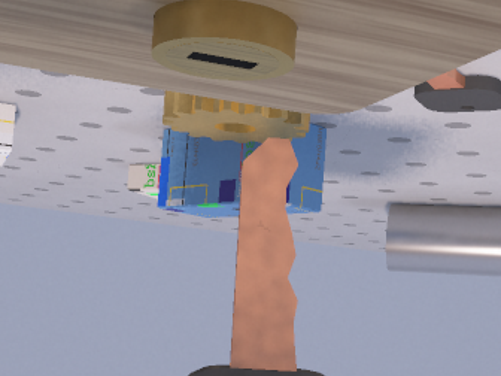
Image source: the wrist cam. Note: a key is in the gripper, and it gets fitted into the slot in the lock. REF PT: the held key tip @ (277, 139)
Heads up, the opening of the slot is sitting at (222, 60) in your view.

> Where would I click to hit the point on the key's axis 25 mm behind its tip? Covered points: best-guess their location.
(265, 347)

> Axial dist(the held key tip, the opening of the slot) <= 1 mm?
no

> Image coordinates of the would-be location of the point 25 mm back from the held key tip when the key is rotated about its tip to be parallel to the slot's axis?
(262, 348)

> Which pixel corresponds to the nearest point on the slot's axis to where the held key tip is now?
(216, 140)

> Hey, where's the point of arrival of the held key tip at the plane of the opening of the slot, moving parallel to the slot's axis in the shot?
(283, 58)

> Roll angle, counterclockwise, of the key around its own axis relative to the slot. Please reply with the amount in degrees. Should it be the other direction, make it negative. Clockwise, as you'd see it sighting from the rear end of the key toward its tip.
17

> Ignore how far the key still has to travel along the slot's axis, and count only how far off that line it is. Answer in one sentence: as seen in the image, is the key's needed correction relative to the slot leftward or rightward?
Its needed correction is leftward.

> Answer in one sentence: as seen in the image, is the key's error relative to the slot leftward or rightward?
Its error is rightward.

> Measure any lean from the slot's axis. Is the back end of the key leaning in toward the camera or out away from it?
away

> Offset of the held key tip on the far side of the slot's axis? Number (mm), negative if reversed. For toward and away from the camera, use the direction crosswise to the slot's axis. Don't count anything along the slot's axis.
-2.9
